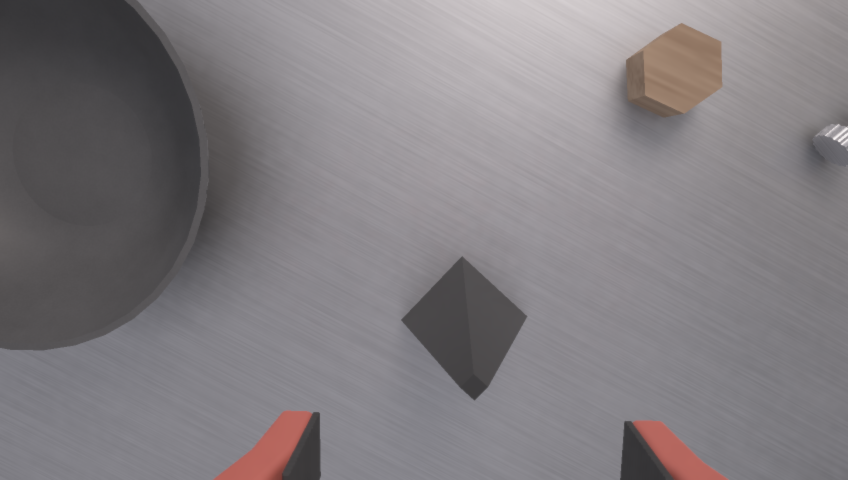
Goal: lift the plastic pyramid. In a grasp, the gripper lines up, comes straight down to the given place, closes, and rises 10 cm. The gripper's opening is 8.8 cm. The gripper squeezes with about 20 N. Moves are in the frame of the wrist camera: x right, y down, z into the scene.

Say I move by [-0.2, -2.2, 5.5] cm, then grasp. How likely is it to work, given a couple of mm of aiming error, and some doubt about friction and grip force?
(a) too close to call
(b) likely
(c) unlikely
a

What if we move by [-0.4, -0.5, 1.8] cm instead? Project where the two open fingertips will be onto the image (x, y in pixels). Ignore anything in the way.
[319, 409] and [589, 416]

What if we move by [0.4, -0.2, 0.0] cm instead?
[335, 439] and [636, 447]

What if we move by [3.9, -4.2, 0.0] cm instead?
[451, 302] and [754, 308]
